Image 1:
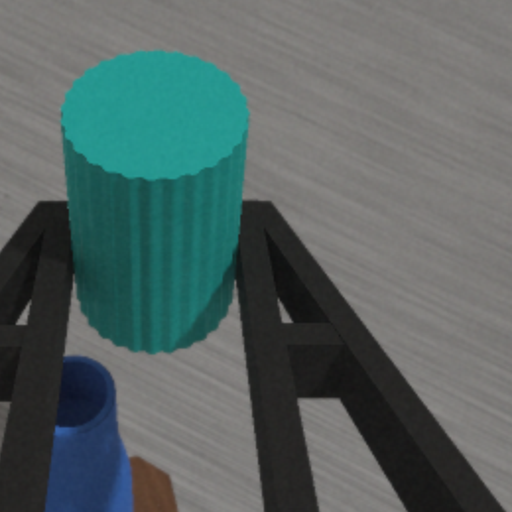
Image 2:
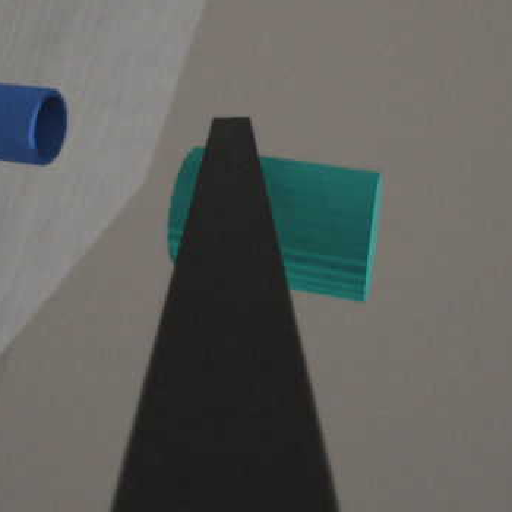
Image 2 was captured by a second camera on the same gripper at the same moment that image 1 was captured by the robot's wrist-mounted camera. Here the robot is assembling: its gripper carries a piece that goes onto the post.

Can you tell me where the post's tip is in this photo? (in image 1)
(70, 393)
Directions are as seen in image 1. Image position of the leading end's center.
(155, 284)
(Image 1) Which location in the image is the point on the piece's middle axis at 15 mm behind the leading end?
(155, 201)
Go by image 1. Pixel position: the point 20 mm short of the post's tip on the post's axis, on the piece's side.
(60, 298)
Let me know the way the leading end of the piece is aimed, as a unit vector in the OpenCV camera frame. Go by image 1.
[-0.01, 0.76, 0.65]
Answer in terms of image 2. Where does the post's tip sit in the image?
(50, 127)
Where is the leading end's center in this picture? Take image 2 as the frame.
(189, 206)
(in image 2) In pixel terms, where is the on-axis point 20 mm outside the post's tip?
(171, 140)
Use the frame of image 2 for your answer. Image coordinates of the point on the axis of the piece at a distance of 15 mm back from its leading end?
(282, 221)
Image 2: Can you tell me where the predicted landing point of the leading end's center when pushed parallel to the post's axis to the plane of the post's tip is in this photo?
(58, 189)
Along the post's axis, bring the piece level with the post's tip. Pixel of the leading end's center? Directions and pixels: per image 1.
(156, 391)
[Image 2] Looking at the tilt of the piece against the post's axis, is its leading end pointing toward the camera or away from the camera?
away
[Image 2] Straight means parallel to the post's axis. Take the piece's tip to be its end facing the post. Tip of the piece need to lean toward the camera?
Yes
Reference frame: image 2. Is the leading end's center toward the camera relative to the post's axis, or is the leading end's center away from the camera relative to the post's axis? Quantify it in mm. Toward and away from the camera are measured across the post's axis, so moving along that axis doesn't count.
6.4 mm away
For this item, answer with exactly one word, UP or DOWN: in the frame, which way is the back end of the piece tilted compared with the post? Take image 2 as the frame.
DOWN
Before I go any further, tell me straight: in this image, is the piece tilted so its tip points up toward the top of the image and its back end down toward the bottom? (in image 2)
Yes
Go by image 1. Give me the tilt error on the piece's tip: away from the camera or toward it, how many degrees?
Away from the camera, 3°
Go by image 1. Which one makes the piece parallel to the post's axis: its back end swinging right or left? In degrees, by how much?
0°
